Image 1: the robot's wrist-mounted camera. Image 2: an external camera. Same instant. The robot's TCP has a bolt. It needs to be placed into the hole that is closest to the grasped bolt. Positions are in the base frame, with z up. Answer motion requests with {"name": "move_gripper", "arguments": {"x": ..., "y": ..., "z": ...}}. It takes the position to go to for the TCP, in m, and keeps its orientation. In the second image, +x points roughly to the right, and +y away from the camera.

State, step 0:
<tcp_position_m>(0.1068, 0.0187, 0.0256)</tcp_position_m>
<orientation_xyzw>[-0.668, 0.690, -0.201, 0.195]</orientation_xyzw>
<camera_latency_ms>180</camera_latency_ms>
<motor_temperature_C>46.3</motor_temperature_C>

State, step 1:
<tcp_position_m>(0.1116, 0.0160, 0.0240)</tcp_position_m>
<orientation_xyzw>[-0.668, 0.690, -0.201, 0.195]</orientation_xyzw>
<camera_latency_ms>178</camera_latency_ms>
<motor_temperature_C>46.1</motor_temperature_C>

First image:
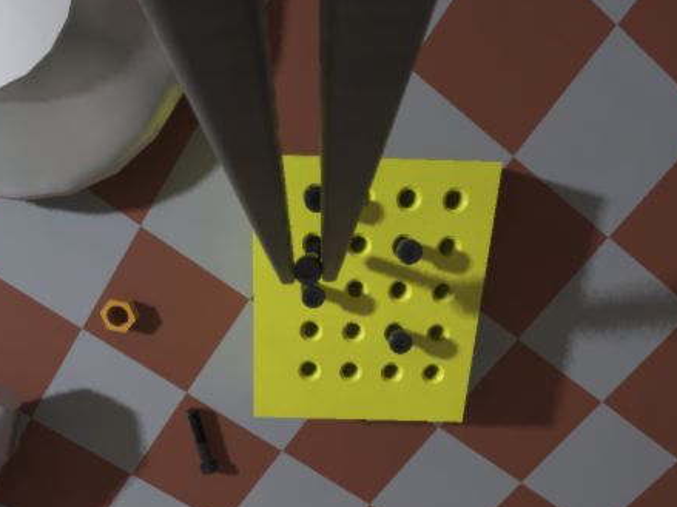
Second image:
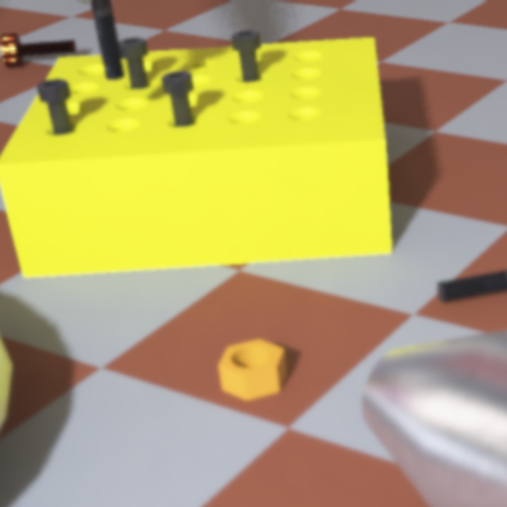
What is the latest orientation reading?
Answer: [-0.668, 0.690, -0.201, 0.195]
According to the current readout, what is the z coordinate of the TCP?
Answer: 0.0240
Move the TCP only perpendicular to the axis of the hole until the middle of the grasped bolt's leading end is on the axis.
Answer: {"name": "move_gripper", "arguments": {"x": 0.1114, "y": 0.0161, "z": 0.0240}}
